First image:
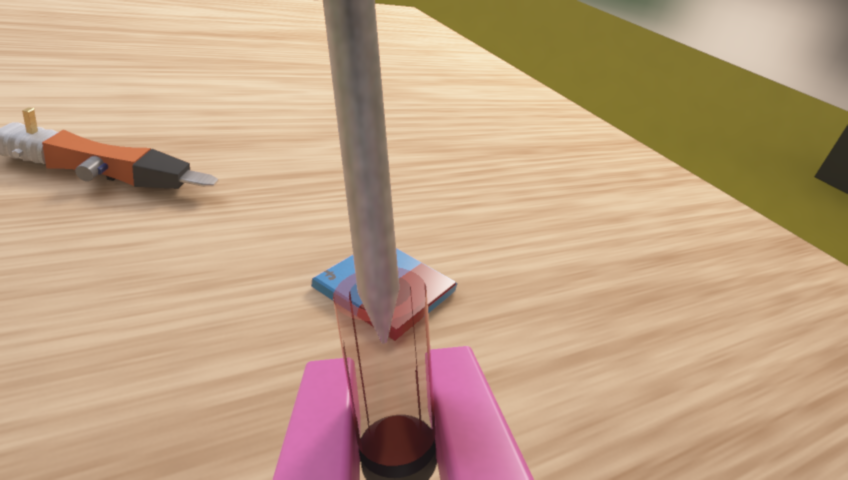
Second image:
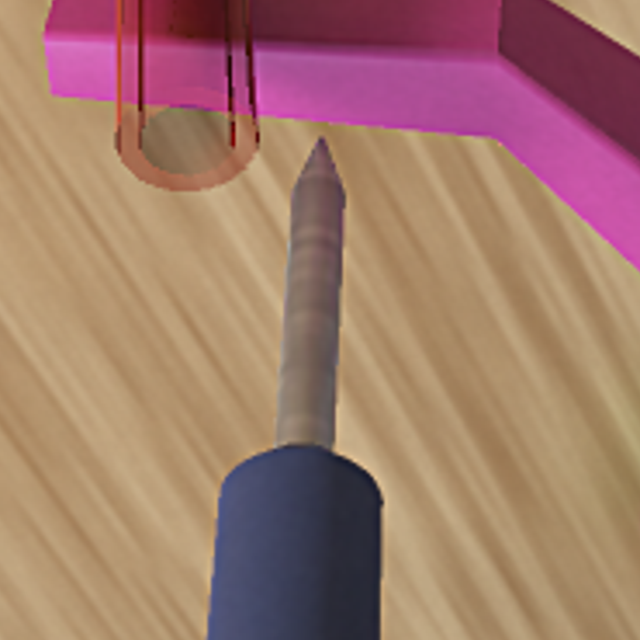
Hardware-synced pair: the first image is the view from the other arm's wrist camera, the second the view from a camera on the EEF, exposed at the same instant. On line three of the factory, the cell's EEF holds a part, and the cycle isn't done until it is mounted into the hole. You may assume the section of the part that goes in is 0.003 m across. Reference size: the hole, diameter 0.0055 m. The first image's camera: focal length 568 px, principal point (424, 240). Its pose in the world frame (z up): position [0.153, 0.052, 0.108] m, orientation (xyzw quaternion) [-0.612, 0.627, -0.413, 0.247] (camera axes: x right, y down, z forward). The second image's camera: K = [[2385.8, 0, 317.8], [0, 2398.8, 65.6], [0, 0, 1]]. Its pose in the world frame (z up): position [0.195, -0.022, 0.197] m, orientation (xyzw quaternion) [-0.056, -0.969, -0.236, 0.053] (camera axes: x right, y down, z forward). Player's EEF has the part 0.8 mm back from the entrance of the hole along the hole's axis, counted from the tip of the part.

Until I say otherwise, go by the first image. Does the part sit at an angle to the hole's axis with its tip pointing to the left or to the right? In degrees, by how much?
1 degree left
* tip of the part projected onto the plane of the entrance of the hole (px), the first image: (384, 349)
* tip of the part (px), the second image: (321, 139)

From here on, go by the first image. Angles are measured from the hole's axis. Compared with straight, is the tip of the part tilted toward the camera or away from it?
The tip is tilted 6° toward the camera.

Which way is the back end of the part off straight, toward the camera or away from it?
Away from the camera, by 6°.
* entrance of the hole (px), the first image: (380, 291)
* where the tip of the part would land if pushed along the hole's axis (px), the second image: (320, 130)
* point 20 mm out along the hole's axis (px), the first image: (353, 59)
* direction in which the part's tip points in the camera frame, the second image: [0.04, -0.66, 0.75]
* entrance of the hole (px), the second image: (187, 140)
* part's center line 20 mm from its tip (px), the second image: (306, 408)

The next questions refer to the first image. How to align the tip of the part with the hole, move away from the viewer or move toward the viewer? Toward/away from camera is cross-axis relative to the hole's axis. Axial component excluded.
away

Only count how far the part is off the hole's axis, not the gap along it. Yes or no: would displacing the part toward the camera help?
No
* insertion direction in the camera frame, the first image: [0.05, 0.86, 0.50]
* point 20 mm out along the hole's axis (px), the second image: (195, 408)
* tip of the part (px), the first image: (384, 341)
